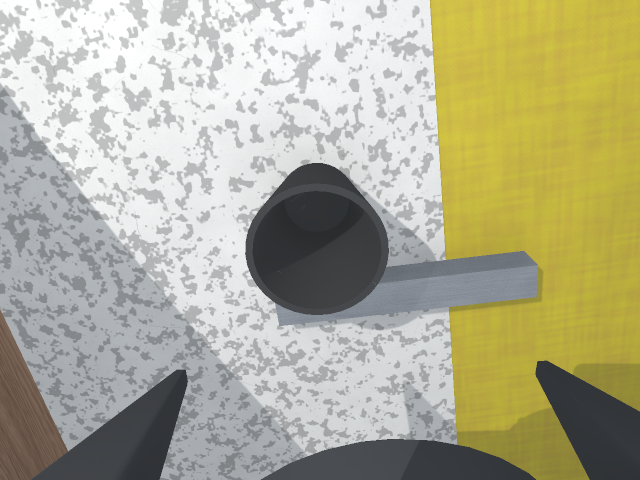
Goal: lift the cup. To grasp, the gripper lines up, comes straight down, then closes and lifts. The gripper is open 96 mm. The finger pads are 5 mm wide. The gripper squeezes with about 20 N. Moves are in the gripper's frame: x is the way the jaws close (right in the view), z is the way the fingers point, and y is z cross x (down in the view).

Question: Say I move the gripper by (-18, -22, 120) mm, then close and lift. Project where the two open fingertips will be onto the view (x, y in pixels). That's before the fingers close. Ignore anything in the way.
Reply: (205, 183) and (401, 178)

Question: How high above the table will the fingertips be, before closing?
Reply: 61 mm

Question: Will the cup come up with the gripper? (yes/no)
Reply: no
